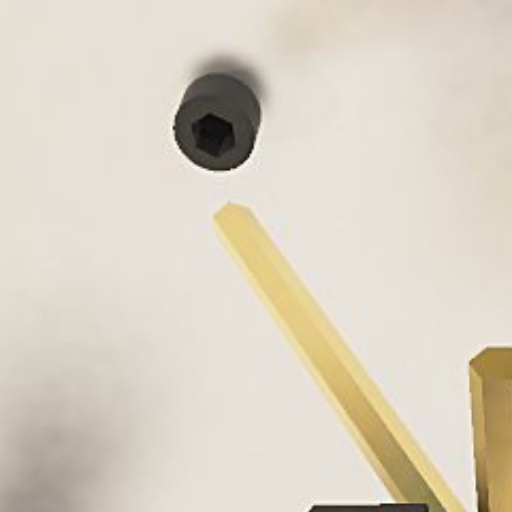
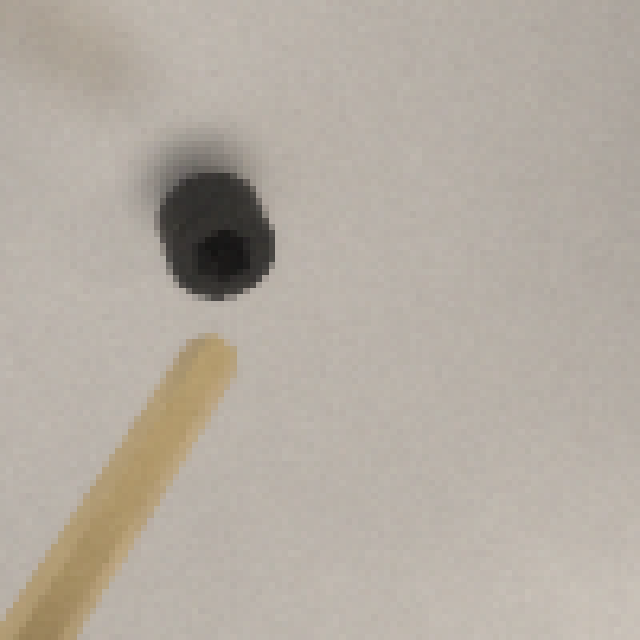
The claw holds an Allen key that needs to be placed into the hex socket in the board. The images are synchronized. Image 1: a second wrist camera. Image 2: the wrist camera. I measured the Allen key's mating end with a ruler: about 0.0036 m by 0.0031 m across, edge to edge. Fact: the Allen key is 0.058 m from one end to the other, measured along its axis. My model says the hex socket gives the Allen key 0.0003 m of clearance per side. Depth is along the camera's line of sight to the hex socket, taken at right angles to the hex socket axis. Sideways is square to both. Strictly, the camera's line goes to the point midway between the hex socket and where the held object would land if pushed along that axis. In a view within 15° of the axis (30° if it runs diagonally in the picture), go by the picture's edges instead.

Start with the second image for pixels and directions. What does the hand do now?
Swing the Allen key's back end 22° right and 12° away from the camera, pivoting on its tip. Shift the Allen key 3 mm right and 2 mm away from the camera. Then slide it straight in.
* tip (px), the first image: (231, 220)
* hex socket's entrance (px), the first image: (213, 135)
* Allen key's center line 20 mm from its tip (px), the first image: (314, 339)
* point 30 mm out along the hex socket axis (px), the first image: (159, 297)
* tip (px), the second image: (211, 356)
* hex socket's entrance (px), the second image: (223, 255)
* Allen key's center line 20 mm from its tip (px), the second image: (112, 515)
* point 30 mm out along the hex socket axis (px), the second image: (314, 505)
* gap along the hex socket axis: 15 mm
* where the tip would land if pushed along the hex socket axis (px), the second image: (174, 243)
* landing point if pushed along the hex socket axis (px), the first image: (252, 146)
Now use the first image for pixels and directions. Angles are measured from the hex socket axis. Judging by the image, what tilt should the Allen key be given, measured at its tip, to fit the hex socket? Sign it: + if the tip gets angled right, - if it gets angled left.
24°
